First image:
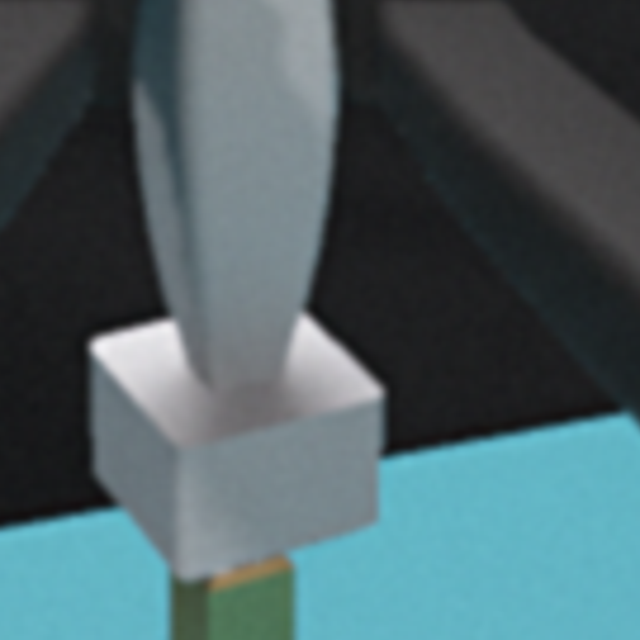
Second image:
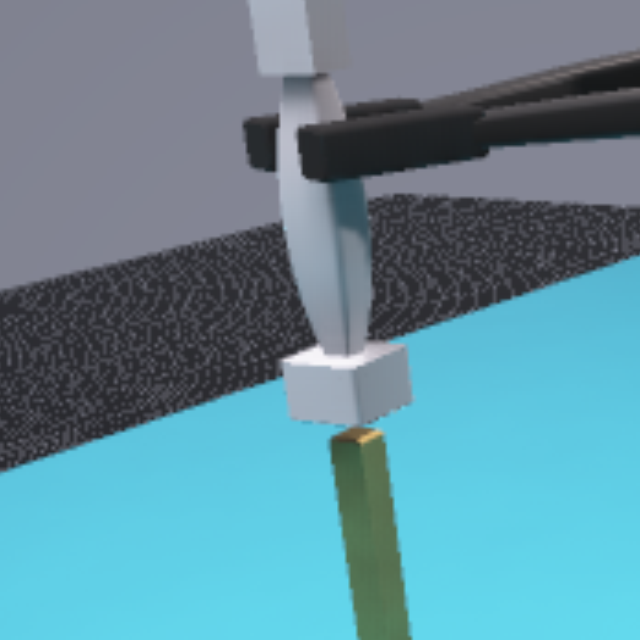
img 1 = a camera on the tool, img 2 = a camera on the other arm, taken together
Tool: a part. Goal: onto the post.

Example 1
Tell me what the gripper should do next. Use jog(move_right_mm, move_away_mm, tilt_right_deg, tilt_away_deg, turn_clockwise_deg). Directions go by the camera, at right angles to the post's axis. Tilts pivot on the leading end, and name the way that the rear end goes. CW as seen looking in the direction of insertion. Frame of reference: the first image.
jog(-0.1, 0.0, 0, 0, 0)

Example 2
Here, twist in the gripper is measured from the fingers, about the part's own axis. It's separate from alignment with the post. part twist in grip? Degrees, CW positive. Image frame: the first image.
-26°

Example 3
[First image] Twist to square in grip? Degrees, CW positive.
+26°
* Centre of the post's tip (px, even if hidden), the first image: (232,544)
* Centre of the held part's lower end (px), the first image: (234,497)
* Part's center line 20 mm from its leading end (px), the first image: (234,201)
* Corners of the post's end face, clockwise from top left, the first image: (181,534), (249,515), (283,555), (214,575)
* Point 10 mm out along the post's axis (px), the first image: (232,400)
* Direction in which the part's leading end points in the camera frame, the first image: [0.00, 0.97, 0.26]
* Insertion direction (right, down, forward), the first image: [0.00, 0.97, 0.25]
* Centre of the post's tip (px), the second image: (355,432)
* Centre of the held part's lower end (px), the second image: (352,411)
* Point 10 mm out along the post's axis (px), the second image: (346,367)
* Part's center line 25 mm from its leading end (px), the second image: (329,243)
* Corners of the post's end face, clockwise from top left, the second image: (333,435), (352,426), (378,429), (358,438)
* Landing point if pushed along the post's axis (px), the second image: (355,432)
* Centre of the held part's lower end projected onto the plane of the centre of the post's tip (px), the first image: (234,544)
